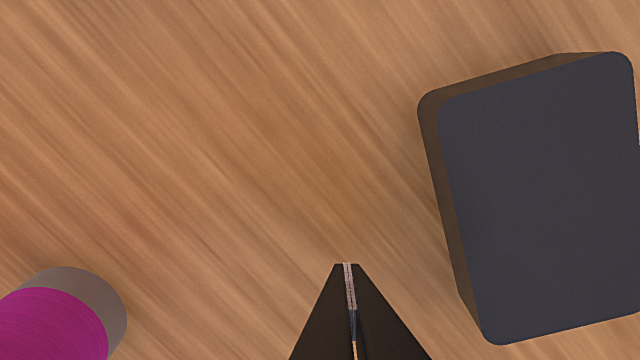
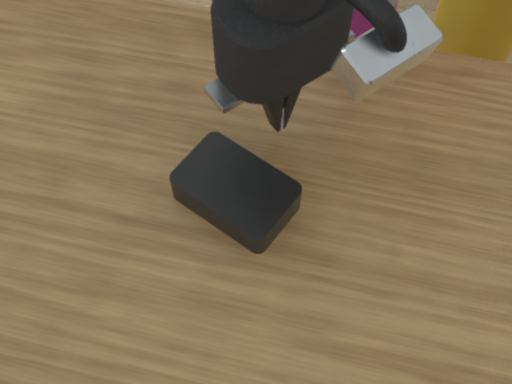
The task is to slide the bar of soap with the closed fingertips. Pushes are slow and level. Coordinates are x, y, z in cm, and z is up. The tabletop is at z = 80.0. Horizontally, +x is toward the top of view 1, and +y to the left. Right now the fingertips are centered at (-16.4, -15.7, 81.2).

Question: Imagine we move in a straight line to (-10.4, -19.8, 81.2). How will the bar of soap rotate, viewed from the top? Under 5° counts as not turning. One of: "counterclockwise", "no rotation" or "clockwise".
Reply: clockwise

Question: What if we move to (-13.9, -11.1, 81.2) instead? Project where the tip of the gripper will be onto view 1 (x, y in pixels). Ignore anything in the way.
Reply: (207, 206)
